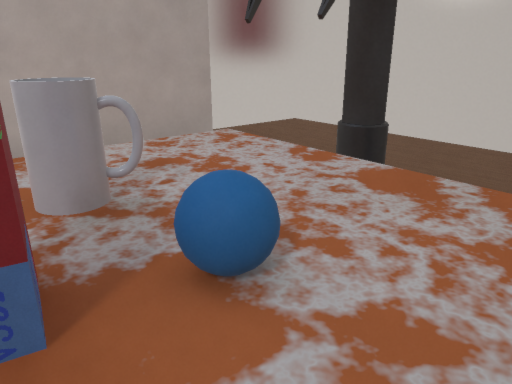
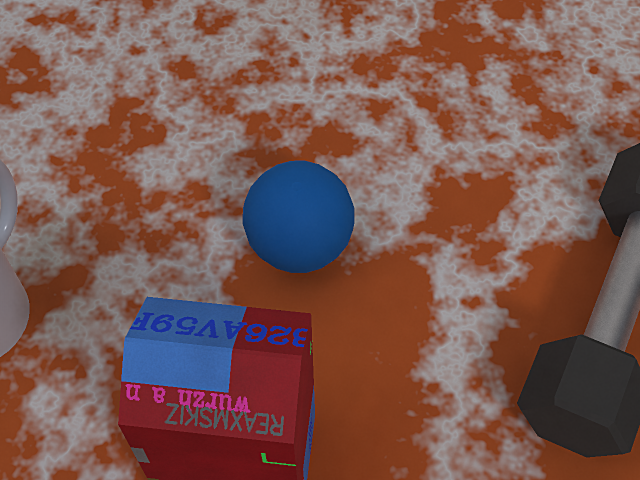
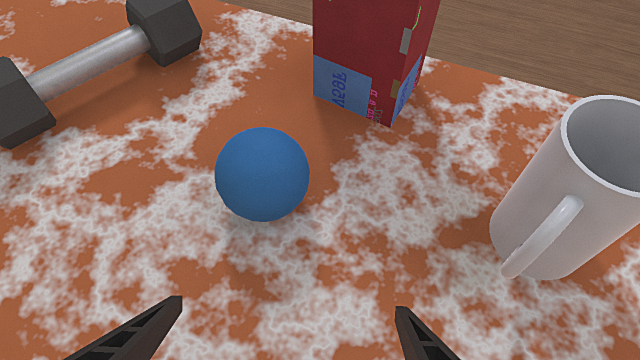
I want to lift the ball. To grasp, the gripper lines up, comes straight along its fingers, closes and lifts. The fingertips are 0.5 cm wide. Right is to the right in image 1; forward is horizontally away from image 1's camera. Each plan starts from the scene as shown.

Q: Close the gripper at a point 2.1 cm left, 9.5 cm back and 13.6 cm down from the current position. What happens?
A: The fingers miss it, and close on air.

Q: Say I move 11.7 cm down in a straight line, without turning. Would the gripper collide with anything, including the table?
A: No
